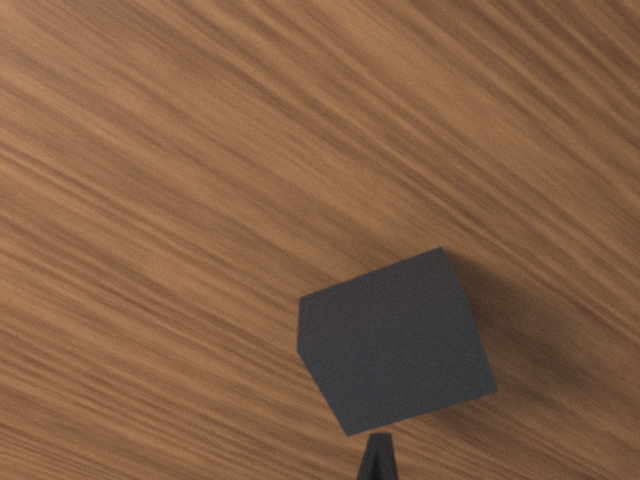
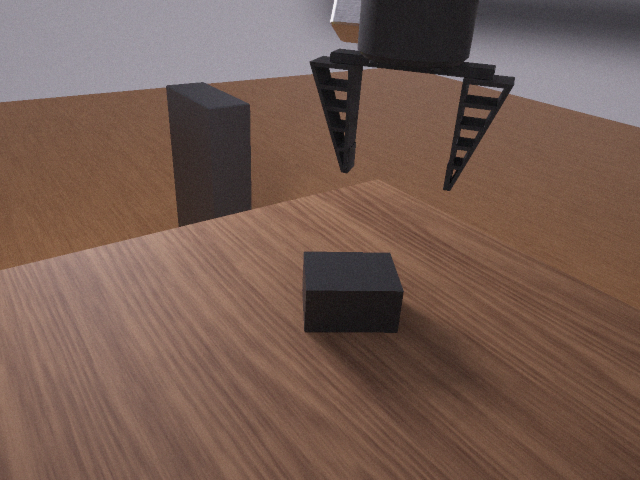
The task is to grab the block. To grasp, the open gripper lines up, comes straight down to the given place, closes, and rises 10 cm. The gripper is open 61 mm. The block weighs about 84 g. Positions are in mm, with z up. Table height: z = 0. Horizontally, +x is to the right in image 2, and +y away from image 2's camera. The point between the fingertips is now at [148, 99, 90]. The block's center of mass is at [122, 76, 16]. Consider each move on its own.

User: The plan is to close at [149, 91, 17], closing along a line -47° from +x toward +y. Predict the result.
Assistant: It slips out as the fingers close.

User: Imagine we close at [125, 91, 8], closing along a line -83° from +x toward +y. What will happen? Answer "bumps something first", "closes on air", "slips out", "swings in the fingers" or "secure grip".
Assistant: bumps something first

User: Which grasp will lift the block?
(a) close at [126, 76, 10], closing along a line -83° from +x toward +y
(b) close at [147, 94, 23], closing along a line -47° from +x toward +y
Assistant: (a)
